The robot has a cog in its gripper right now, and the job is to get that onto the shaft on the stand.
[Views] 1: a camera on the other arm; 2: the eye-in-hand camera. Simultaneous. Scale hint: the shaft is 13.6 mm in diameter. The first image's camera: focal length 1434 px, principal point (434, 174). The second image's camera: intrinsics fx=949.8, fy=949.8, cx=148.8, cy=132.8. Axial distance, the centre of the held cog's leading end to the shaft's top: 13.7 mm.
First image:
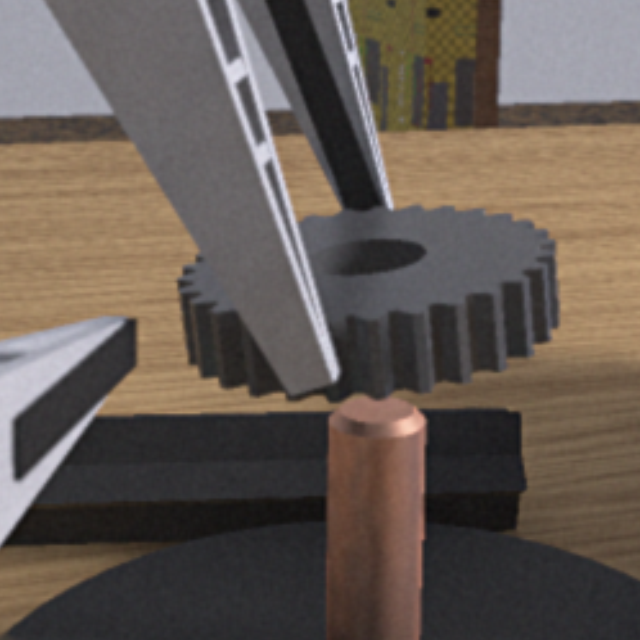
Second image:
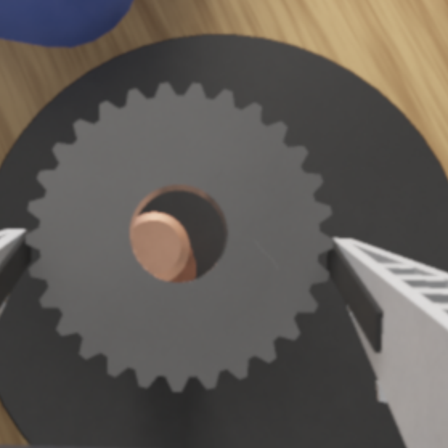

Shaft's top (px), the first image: (377, 409)
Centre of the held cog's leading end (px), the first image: (374, 327)
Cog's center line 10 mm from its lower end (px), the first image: (367, 257)
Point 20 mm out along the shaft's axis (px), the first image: (380, 271)
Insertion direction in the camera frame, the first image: [-0.03, 0.98, 0.20]
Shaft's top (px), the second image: (153, 247)
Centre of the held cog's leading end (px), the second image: (178, 236)
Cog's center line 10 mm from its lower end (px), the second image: (178, 233)
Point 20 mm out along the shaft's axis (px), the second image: (143, 230)
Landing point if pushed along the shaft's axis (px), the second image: (182, 247)
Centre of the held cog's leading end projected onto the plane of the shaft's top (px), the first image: (372, 423)
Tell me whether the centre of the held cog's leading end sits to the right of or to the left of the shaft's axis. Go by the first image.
Left
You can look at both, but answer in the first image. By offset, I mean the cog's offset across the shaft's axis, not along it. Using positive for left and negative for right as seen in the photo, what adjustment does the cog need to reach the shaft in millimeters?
-1 mm
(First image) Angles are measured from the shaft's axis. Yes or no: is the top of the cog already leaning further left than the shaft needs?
yes
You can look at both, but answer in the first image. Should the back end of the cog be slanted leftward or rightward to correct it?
It should be slanted rightward.
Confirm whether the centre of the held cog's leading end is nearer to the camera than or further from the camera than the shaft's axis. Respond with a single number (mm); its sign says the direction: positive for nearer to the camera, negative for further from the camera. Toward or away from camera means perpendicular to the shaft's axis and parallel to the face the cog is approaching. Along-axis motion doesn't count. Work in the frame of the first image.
+6
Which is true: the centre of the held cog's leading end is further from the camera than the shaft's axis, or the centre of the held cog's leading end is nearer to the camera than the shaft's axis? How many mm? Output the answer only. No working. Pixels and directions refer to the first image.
Nearer, 6 mm
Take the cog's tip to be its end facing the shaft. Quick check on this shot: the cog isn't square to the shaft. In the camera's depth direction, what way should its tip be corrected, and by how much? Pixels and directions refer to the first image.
Toward the camera, 2°
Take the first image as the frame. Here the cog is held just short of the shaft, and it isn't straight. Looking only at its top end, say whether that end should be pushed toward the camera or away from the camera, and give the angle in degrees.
Away from the camera, 2°
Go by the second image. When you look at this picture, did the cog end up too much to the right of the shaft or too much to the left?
right
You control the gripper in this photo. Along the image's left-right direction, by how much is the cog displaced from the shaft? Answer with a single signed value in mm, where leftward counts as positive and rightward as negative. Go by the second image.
-6 mm
